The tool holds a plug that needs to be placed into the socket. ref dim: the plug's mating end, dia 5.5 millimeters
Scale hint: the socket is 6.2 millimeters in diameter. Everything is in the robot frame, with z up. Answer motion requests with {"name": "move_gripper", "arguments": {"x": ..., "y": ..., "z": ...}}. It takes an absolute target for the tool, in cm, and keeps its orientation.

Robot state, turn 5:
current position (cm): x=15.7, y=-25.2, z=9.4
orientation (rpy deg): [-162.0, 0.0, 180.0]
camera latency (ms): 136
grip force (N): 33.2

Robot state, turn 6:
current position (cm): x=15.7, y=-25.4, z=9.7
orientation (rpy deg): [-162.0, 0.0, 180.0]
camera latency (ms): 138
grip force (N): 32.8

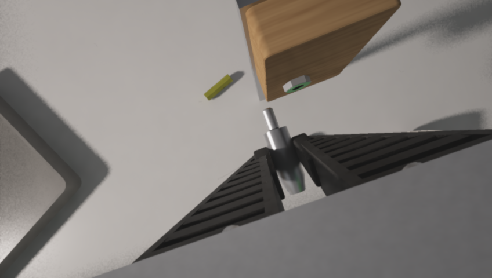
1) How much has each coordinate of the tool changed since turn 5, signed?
x=0.0, y=-0.2, z=0.3

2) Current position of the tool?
x=15.7, y=-25.4, z=9.7

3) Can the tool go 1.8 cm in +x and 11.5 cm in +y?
{"name": "move_gripper", "arguments": {"x": 17.5, "y": -13.9, "z": 9.7}}
